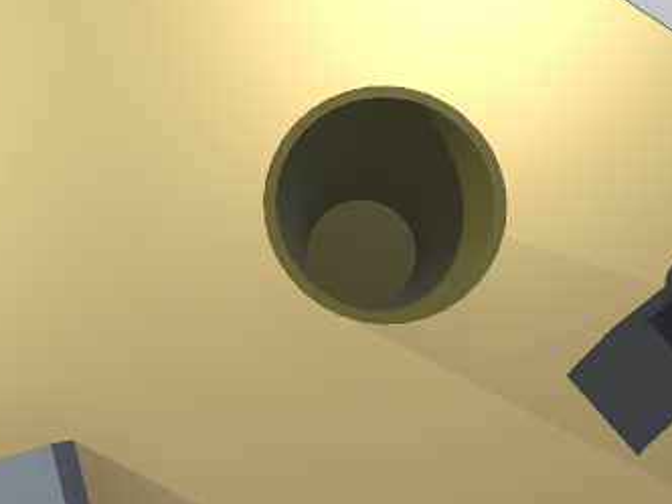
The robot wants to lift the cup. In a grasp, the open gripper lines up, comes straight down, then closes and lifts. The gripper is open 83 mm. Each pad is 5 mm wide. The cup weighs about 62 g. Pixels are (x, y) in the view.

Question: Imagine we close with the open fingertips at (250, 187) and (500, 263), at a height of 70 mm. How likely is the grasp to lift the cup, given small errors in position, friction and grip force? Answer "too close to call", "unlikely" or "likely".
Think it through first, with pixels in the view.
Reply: Way in: clear.
The fingers overlap it by 30 mm from their tips.
Width at the pads: 69 mm
Once gripped, the pads press on it head-on.
Weight: about 62 g
Center of mass: (370, 233), 2 mm horizontally from the middle of where it's gripped
The pads can hold that.
Answer: likely
